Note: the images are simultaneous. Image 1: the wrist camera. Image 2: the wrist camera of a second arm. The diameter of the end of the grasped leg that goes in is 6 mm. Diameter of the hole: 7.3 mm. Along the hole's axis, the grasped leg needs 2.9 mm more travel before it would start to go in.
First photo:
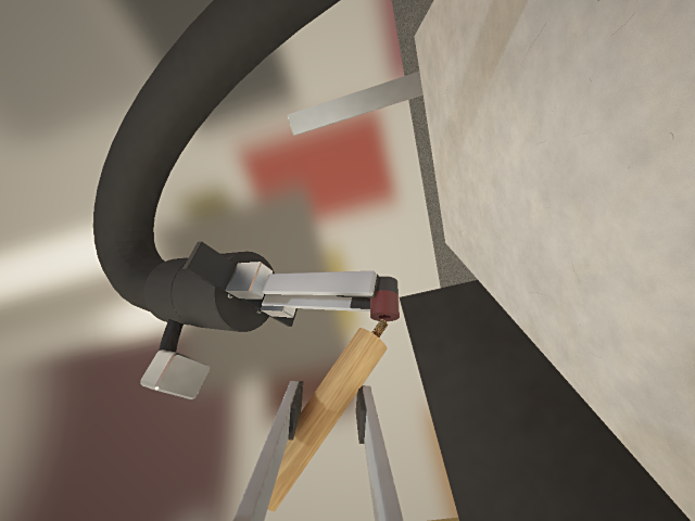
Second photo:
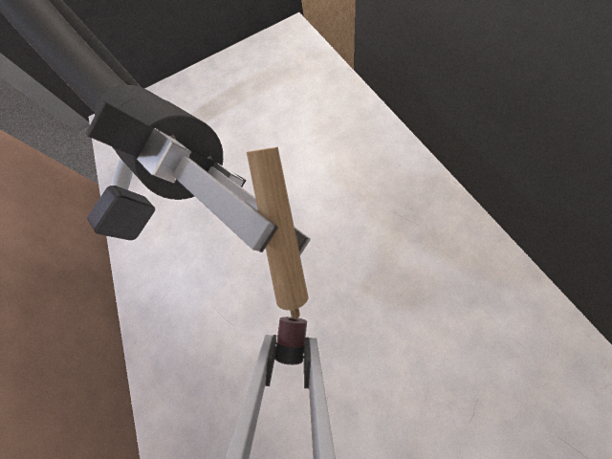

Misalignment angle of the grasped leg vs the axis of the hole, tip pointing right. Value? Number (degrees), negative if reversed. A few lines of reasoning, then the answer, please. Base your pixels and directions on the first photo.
Tip at (384, 322)
50 mm back along its center line: (334, 393)
If it were straight, that would be at (386, 414)
The difference has a component of 51.2 px left
At about 1.86 px/mm, that's 51.2 / 1.86 = 27.5 mm
Its tail end leans asin(27.5 / 50) = 33° that way, so its tip points right
Answer: 33
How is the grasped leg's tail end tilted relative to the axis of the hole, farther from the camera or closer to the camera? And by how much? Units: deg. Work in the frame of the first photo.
Closer, 6°
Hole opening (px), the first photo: (384, 317)
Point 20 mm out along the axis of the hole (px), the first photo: (385, 350)
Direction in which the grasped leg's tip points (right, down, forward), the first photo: [0.60, -0.69, 0.42]
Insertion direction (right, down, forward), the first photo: [0.05, -0.86, 0.50]
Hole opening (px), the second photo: (293, 319)
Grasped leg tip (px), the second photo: (295, 315)
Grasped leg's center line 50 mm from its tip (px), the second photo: (281, 246)
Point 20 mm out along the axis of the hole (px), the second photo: (297, 288)
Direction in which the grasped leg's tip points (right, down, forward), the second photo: [0.15, 0.92, 0.36]
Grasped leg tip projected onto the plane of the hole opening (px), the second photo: (295, 320)
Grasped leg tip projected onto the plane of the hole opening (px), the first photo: (384, 317)
